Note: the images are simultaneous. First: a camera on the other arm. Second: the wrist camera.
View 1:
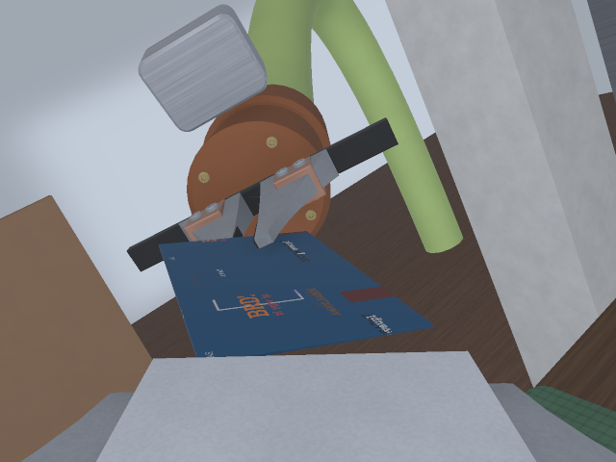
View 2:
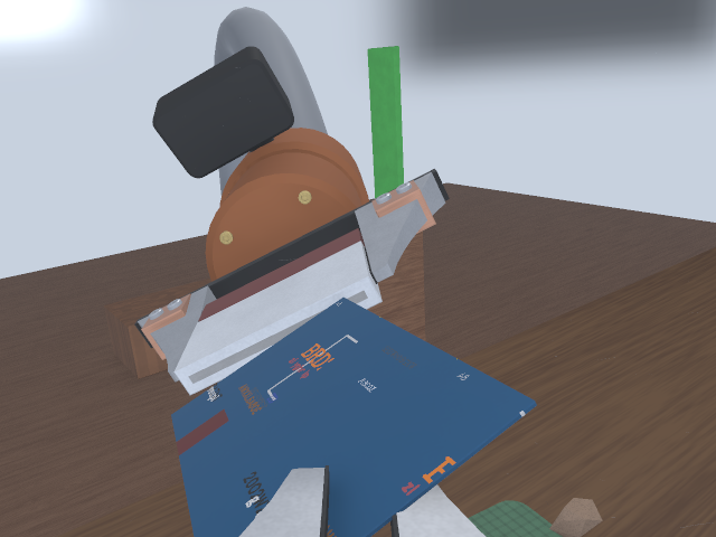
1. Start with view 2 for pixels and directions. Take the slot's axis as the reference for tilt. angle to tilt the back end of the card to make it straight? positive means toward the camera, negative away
-13°
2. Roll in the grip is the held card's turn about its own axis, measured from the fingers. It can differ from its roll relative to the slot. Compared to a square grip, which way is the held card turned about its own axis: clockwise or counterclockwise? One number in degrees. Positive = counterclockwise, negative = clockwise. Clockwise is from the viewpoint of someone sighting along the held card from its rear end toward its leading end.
29
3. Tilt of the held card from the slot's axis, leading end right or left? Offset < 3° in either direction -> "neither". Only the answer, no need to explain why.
left
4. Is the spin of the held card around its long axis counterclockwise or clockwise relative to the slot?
counterclockwise
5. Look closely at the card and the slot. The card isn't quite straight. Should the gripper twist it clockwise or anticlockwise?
clockwise
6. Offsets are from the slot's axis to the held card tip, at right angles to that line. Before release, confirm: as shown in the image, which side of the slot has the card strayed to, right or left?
Left
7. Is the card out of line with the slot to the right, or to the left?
left
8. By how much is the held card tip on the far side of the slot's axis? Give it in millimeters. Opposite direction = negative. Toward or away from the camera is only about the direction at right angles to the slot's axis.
1.1
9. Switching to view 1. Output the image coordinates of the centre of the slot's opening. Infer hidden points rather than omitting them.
(310, 373)
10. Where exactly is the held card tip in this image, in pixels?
(325, 344)
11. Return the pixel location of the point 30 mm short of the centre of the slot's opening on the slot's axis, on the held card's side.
(309, 312)
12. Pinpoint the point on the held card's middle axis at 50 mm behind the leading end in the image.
(263, 270)
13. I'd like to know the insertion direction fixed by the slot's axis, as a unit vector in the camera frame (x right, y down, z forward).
[0.00, 0.28, -0.96]
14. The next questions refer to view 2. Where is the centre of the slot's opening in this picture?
(276, 338)
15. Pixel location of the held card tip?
(261, 355)
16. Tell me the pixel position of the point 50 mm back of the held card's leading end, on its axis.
(313, 424)
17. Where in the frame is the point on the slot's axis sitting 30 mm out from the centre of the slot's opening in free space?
(268, 392)
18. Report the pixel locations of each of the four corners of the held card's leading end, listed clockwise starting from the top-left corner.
(175, 411), (339, 299), (340, 302), (177, 413)
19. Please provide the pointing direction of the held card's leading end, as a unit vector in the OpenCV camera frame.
[-0.34, -0.15, 0.93]
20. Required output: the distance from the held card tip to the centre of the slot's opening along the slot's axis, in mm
9.7 mm
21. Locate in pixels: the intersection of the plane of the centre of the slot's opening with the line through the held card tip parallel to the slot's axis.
(264, 339)
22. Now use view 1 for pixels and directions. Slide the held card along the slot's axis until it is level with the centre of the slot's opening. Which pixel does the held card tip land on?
(327, 367)
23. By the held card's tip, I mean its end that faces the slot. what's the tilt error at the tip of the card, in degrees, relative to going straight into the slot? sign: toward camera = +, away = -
-2°
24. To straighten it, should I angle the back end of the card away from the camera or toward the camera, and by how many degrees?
Away from the camera, 2 degrees
